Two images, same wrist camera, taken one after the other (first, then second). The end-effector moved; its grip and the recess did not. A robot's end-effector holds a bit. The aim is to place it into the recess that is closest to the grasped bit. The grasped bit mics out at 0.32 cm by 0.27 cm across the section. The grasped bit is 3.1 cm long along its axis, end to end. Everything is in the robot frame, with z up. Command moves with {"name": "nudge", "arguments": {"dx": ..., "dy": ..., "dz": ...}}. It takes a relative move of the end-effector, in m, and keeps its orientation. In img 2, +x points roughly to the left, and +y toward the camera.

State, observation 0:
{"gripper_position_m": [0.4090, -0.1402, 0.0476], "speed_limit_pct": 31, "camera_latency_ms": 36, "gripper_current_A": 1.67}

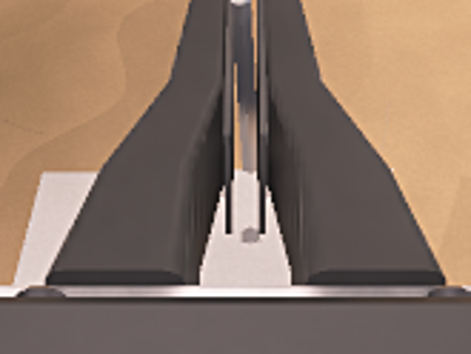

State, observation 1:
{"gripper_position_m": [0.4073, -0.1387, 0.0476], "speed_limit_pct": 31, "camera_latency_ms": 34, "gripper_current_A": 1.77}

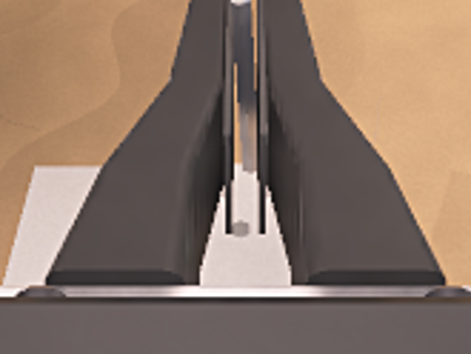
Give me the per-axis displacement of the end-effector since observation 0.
[-0.0017, 0.0015, 0.0000]
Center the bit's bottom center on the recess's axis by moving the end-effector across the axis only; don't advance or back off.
{"name": "nudge", "arguments": {"dx": 0.0020, "dy": 0.0008, "dz": 0.0000}}
